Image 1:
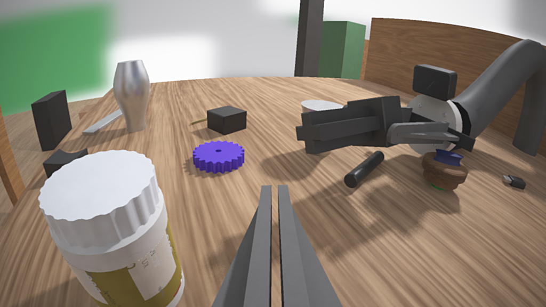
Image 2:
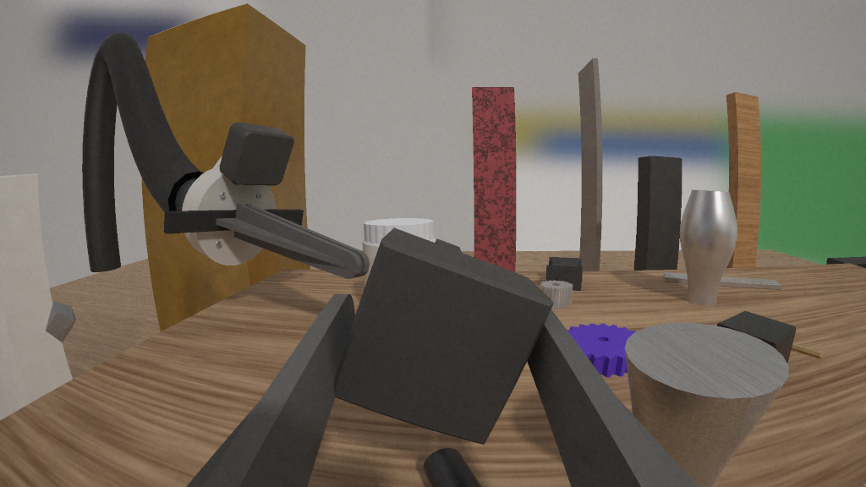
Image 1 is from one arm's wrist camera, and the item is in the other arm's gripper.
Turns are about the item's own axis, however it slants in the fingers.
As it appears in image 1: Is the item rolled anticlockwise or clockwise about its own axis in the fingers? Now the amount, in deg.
21° anticlockwise

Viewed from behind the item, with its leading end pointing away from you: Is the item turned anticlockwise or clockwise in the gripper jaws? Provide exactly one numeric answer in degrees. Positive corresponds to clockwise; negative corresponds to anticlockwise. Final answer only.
21
